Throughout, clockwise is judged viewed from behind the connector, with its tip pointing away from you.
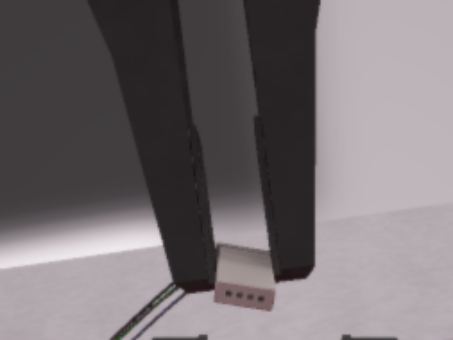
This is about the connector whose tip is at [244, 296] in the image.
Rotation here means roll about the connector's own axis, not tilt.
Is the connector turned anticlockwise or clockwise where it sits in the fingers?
Anticlockwise
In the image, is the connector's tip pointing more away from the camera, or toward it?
Toward
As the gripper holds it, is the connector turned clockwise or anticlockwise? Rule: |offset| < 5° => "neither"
Anticlockwise
